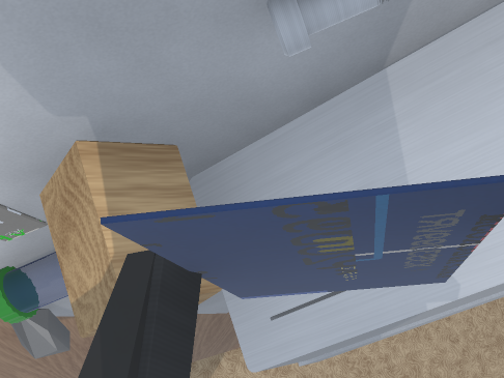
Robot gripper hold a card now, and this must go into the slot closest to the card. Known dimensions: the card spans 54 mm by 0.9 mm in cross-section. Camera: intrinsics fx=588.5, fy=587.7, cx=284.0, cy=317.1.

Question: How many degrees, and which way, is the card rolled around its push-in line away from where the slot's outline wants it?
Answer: 15° clockwise.

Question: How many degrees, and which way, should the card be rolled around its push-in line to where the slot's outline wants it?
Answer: 15° counterclockwise.

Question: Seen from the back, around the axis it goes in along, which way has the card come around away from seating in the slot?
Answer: Clockwise

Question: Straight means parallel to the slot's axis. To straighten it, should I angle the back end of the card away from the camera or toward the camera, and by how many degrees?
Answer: Away from the camera, 18 degrees

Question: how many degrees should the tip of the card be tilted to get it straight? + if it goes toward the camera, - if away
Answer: +18°

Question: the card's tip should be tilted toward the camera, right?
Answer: yes

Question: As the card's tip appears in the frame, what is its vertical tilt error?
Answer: Tip tilted down

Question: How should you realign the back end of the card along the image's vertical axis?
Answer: Tilt it down

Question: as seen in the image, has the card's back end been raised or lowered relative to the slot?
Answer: it's been raised.

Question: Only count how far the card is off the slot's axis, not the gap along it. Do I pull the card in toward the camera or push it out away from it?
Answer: Push it out away from the camera, 6.1 mm.

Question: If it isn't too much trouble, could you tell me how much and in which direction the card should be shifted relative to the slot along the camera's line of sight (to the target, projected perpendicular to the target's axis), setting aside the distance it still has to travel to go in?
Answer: 6.1 mm away from the camera

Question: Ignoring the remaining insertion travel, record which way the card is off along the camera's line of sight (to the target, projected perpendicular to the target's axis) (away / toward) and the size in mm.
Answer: Toward, 6.1 mm
